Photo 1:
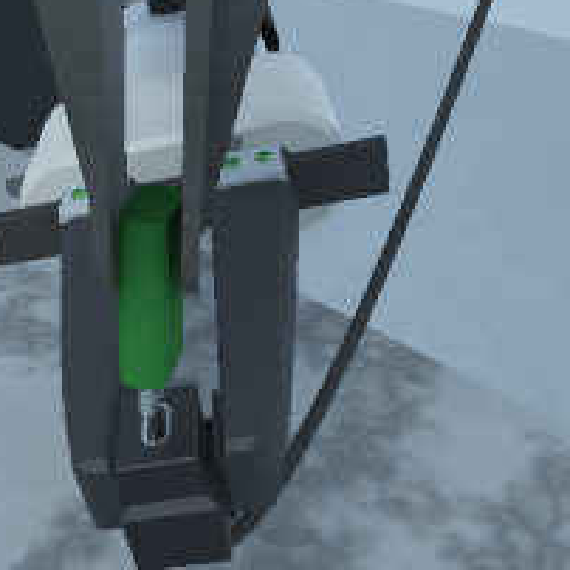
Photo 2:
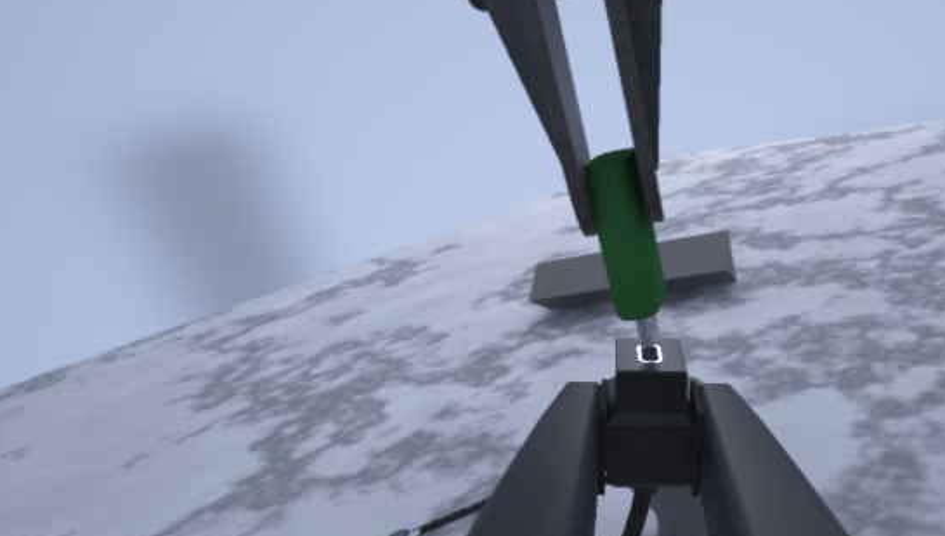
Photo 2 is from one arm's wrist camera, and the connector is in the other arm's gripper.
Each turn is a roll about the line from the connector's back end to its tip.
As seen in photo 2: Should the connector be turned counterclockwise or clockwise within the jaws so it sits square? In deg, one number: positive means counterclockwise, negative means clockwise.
10.6
